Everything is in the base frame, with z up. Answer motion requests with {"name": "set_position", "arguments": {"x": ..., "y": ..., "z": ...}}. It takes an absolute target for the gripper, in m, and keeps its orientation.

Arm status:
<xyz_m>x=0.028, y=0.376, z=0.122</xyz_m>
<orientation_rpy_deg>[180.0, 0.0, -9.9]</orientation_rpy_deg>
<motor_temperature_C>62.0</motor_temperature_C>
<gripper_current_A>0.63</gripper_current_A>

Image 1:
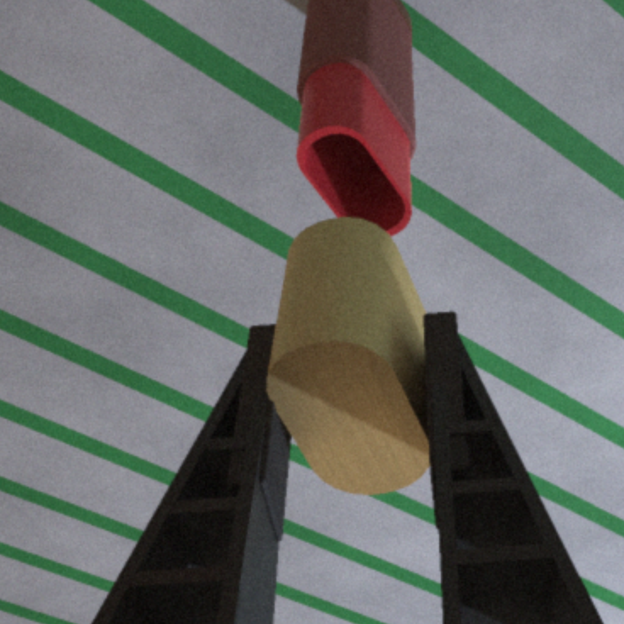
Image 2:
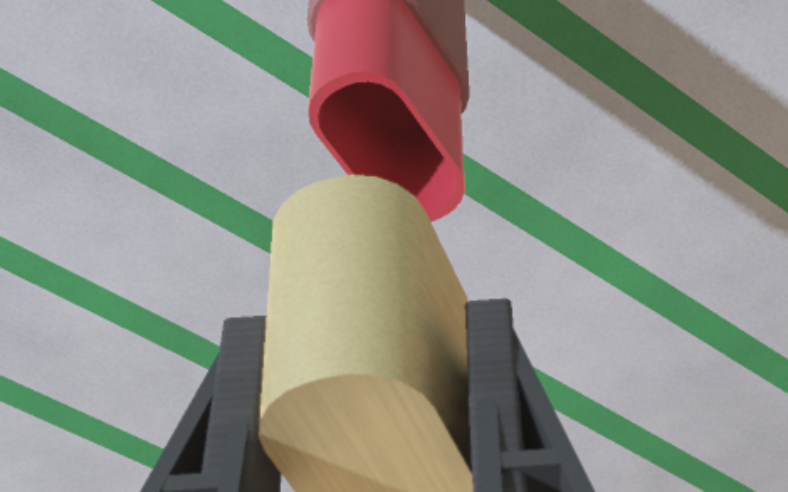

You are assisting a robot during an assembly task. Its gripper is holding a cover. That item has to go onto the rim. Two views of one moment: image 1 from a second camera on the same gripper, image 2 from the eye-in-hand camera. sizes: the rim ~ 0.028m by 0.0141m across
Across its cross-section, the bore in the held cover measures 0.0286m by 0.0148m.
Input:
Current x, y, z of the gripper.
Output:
x=0.028, y=0.376, z=0.122

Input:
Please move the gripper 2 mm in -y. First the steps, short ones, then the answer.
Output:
Now at x=0.028, y=0.376, z=0.122
Move by x=0.000, y=-0.002, z=0.000
x: 0.028 + 0.000 = 0.028
y: 0.376 - 0.002 = 0.374
z: 0.122 + 0.000 = 0.122
Answer: {"name": "set_position", "arguments": {"x": 0.028, "y": 0.374, "z": 0.122}}
